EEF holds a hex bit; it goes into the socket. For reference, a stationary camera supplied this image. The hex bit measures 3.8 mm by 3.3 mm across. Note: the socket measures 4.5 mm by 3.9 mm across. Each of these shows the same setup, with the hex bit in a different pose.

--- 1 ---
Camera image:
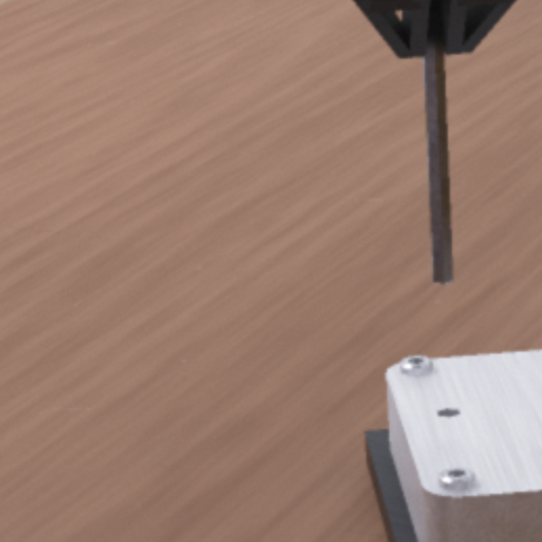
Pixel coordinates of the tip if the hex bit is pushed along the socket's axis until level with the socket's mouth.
(448, 412)
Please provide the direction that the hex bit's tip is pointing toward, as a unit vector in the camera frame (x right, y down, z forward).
[0.05, 0.95, 0.31]

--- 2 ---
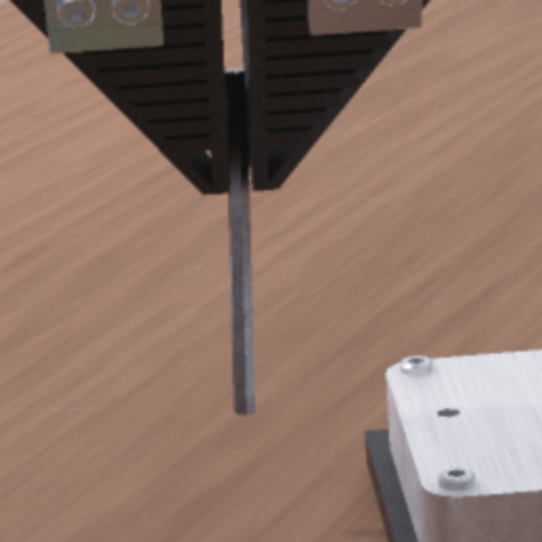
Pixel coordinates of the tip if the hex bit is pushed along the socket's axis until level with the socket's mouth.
(245, 425)
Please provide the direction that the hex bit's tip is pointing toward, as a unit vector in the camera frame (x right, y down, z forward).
[0.01, 0.96, 0.30]

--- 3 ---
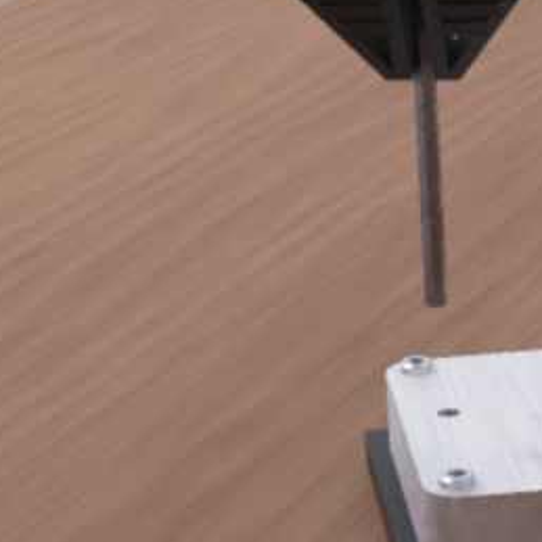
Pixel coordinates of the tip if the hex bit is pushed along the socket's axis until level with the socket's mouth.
(441, 419)
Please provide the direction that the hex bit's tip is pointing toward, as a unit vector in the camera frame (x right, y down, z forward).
[0.05, 0.96, 0.29]

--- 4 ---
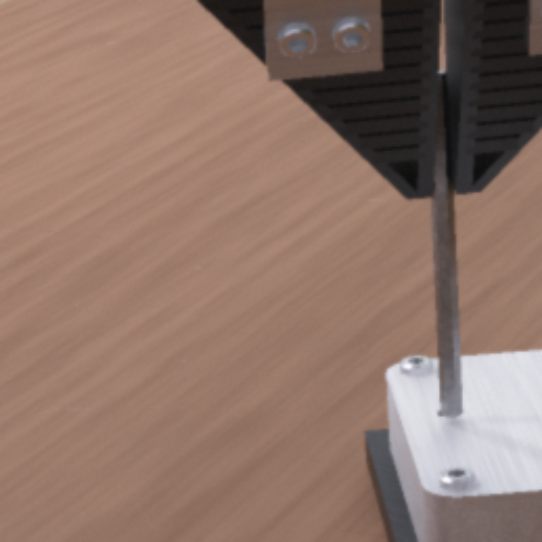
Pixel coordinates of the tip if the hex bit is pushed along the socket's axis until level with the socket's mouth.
(452, 420)
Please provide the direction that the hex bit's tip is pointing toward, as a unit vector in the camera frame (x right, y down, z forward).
[0.05, 0.95, 0.31]

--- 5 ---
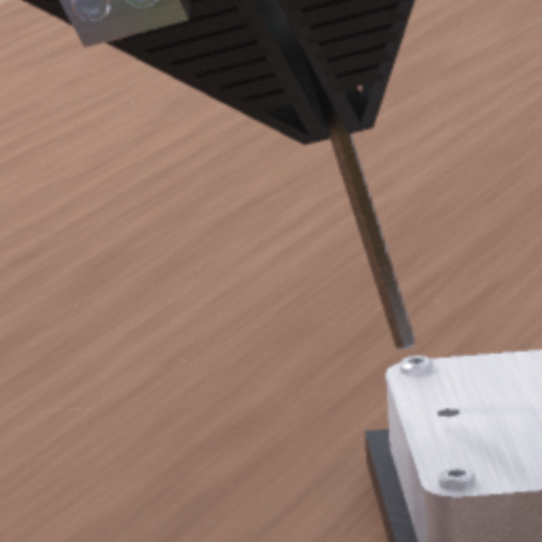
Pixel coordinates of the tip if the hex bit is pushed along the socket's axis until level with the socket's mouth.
(409, 411)
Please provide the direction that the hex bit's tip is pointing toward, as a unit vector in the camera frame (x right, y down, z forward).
[0.28, 0.90, 0.33]

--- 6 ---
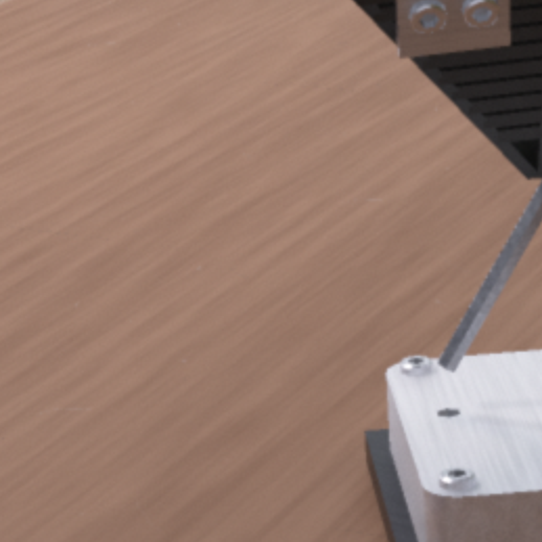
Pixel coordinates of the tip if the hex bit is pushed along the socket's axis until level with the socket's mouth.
(447, 406)
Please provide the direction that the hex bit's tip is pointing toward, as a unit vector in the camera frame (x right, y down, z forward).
[-0.48, 0.85, 0.21]

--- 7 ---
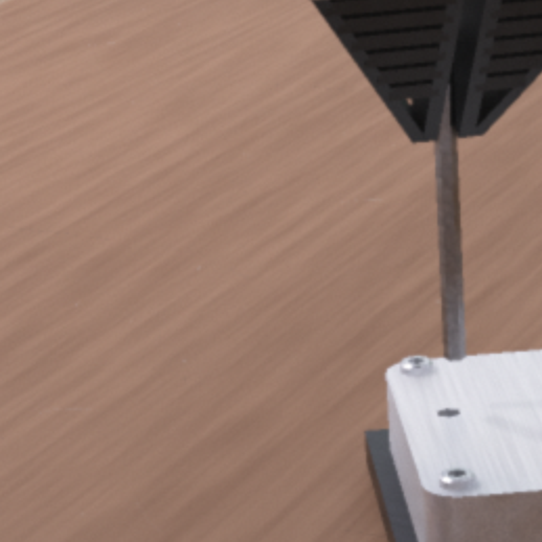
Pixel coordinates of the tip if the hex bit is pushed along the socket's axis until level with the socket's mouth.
(457, 406)
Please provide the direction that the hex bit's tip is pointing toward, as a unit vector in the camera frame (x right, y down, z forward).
[0.05, 0.95, 0.31]

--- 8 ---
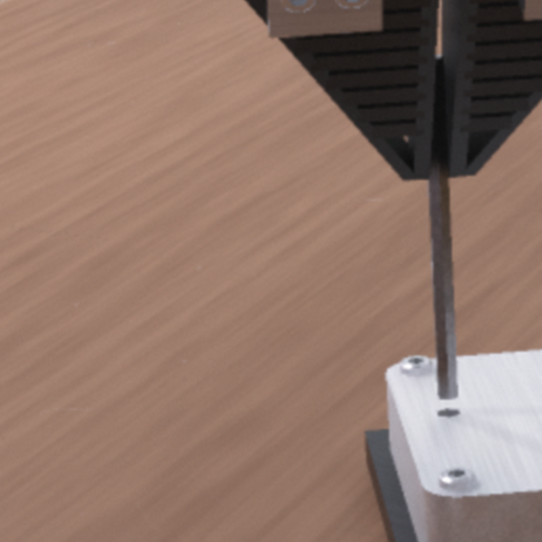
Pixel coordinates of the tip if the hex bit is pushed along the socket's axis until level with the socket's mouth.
(448, 412)
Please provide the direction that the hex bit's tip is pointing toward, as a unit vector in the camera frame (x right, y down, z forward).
[0.05, 0.95, 0.31]
